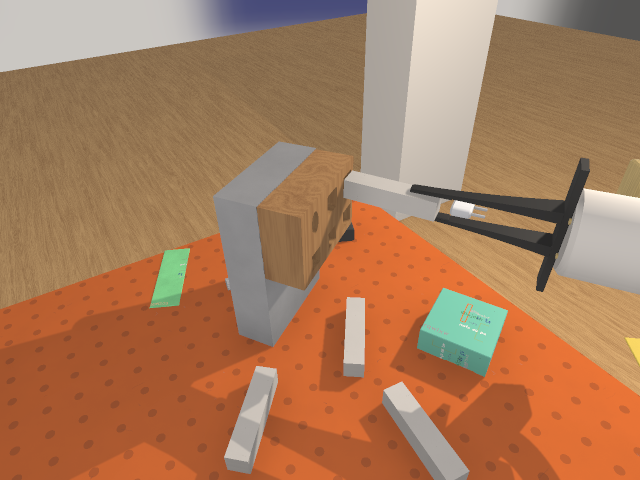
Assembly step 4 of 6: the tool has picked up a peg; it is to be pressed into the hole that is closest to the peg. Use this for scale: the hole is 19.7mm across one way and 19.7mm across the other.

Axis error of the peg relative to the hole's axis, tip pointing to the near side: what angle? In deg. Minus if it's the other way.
-1
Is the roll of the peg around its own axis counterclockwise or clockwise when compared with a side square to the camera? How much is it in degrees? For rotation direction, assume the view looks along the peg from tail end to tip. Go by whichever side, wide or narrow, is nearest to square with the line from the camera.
34 deg counterclockwise
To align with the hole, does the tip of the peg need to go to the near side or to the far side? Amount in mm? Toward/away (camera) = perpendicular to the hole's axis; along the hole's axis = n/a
Unclear from this view: probably between 9.0 mm to the near side and 4.0 mm to the far side. I'd look again from closer, or from another side.
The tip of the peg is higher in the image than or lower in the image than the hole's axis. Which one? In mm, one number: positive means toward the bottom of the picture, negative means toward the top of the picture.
1.1
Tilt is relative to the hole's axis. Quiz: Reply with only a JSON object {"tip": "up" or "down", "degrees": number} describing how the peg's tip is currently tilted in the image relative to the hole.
{"tip": "up", "degrees": 2}
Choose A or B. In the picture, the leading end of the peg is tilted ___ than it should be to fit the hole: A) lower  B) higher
B
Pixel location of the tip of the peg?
(347, 184)
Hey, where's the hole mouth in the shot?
(347, 182)
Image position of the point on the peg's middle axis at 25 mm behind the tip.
(372, 190)
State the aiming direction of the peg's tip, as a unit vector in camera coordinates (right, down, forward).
[-0.89, -0.27, 0.37]
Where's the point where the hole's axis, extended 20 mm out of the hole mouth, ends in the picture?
(367, 186)
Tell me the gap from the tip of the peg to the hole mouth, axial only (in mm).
0.8
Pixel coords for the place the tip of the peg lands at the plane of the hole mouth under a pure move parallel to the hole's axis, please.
(347, 183)
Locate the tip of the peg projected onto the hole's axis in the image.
(347, 182)
